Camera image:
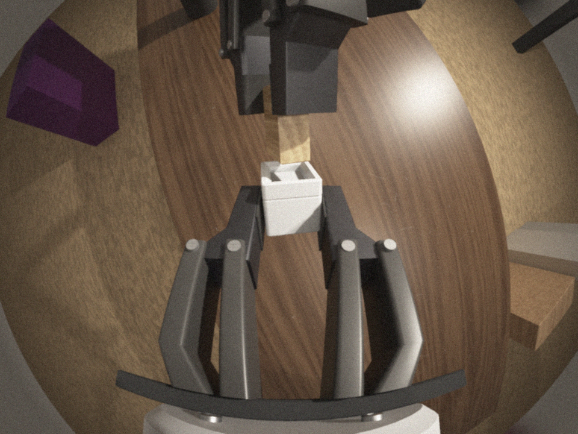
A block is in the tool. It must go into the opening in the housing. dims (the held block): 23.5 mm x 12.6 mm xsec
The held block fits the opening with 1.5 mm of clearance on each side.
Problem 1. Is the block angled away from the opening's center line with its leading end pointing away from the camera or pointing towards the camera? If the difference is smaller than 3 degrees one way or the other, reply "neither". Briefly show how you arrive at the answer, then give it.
If it were straight, the block would be seen about 76° from end-on
It's seen about 77° from end-on
Its back end leans 77 - 76 = 1° away from the camera, so its leading end points towards the camera
=> neither
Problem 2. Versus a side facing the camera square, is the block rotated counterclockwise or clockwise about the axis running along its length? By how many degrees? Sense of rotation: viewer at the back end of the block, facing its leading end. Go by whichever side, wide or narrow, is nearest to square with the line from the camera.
counterclockwise, 17 degrees
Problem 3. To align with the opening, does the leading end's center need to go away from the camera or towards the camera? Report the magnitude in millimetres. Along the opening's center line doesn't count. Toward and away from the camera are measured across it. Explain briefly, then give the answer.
Leading end at (286, 157), opening at (287, 169)
Gap along the axis ≈ 5.2 mm
Pushed straight in, it lands at (287, 168)
Its miss has a component of 0.9 px away from the camera
Scale that way ≈ 0.63 px/mm
Offset = 0.9 / 0.63 = 1.4 mm
=> towards, 1.4 mm
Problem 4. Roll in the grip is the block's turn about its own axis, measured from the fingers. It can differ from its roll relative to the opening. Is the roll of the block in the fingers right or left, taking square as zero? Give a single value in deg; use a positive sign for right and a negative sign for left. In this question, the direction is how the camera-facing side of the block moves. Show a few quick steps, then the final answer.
Across its leading end, its midline runs from (274, 159) to (298, 156)
Square in the fingers, that would run from (276, 159) to (297, 155)
So it's rolled about 14° left
=> -14
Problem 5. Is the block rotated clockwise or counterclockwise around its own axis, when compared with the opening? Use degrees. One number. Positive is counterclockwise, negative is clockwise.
12
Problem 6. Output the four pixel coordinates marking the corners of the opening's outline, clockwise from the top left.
(268, 163), (299, 161), (310, 177), (271, 180)
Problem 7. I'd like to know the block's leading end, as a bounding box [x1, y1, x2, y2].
[269, 151, 308, 164]
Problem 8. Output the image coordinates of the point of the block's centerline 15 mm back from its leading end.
(285, 124)
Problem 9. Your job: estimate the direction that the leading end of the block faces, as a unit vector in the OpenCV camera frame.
[0.05, 0.88, 0.46]
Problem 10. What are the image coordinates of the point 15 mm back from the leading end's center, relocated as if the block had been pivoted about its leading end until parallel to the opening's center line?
(285, 124)
